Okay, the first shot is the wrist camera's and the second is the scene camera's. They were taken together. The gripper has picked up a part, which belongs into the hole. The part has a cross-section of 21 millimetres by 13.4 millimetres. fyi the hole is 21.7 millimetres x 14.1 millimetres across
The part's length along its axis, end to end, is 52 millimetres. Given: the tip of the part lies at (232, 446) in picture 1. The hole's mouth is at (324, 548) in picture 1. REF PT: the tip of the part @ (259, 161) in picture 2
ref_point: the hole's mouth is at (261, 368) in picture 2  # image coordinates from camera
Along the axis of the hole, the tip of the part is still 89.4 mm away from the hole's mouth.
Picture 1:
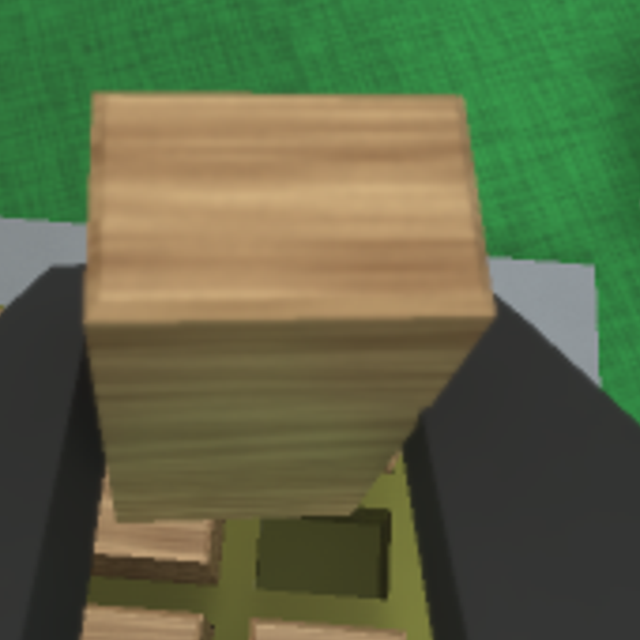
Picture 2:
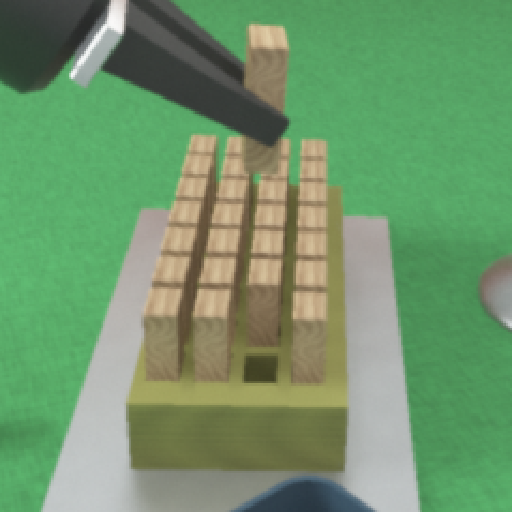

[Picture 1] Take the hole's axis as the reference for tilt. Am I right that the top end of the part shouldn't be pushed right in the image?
Yes
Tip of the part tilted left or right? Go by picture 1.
Left
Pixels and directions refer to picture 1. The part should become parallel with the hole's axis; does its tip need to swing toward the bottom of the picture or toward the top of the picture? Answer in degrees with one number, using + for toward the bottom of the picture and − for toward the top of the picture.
-3
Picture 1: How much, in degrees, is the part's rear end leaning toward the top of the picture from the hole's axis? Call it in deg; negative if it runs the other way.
3
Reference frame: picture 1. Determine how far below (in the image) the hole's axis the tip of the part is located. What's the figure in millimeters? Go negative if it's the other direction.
1.2
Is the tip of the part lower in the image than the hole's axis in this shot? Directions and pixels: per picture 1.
Yes
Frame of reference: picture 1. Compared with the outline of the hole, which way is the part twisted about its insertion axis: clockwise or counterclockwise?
It's twisted counterclockwise.
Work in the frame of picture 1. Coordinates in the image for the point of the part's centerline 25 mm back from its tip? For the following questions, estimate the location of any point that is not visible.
(252, 359)
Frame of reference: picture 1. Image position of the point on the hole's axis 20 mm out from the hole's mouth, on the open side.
(330, 532)
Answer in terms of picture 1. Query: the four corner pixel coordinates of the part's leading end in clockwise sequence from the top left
(128, 386), (331, 381), (340, 507), (125, 515)
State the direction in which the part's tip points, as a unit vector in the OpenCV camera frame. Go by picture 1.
[-0.11, 0.49, 0.86]
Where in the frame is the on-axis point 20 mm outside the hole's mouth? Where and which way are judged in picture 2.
(261, 328)
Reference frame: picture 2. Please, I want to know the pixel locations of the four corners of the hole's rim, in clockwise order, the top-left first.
(246, 354), (278, 354), (276, 384), (242, 383)
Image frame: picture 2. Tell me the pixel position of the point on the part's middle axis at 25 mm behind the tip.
(263, 103)
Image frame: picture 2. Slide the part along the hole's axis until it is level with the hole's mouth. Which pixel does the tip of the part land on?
(257, 351)
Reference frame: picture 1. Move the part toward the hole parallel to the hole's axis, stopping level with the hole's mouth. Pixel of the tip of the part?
(245, 556)
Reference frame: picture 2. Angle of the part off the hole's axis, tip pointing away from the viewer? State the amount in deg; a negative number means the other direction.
4
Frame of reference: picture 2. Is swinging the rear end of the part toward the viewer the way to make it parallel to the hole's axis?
No
